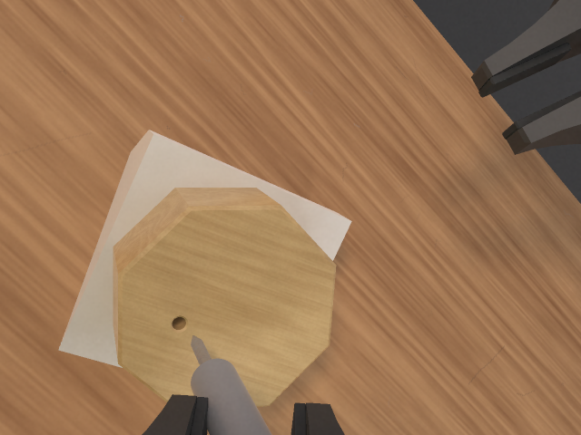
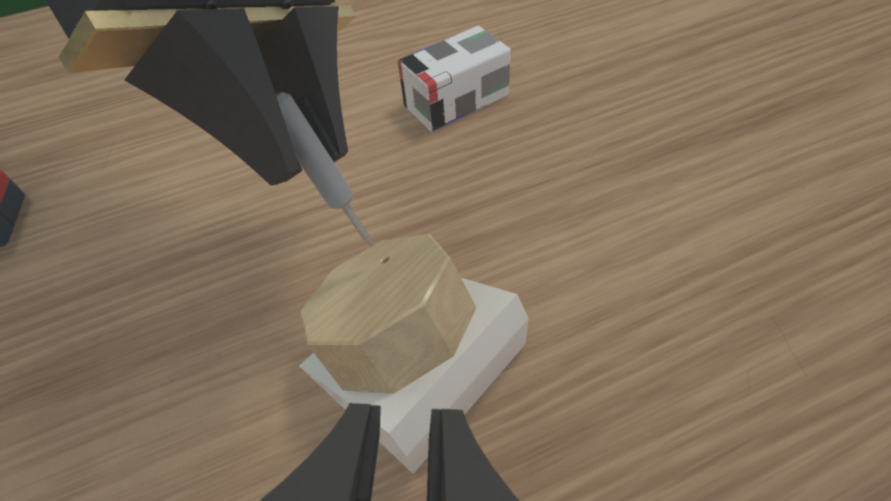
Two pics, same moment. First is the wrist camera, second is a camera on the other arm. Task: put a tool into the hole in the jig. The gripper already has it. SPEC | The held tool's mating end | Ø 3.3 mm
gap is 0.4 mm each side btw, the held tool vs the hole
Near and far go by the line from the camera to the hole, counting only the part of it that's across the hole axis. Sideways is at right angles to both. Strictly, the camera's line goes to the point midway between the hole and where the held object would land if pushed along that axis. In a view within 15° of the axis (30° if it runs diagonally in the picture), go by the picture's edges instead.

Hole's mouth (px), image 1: (179, 324)
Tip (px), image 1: (193, 336)
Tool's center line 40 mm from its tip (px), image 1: (230, 415)
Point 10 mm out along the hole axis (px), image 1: (184, 338)
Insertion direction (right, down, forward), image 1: [-0.32, -0.23, 0.92]
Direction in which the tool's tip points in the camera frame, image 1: [-0.35, -0.25, 0.90]
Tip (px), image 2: (372, 246)
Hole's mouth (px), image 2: (384, 260)
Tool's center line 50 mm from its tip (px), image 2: (305, 145)
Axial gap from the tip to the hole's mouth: 9.5 mm
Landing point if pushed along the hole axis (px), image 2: (382, 263)
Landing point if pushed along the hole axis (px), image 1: (187, 322)
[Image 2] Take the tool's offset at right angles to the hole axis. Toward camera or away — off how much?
1.9 mm toward the camera.
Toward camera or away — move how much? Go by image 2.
1.9 mm away from the camera.
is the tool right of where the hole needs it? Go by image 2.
no
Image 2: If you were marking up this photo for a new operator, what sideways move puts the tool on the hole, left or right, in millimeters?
Right, 1.4 mm
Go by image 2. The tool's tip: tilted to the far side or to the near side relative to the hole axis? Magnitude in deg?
Far side, 0.5°
